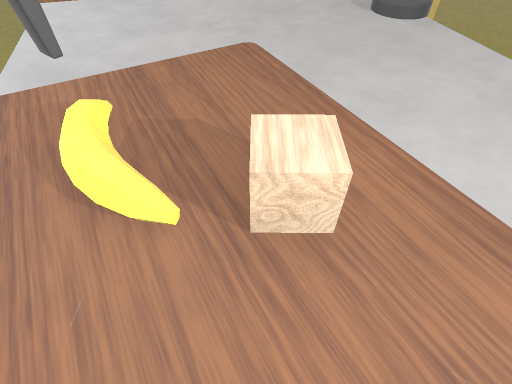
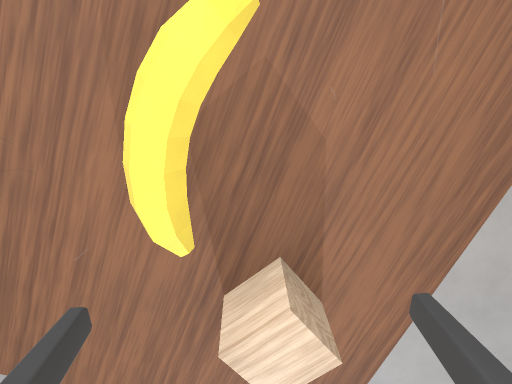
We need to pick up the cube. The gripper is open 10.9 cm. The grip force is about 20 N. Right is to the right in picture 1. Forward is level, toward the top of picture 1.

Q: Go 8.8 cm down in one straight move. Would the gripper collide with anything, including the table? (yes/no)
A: yes
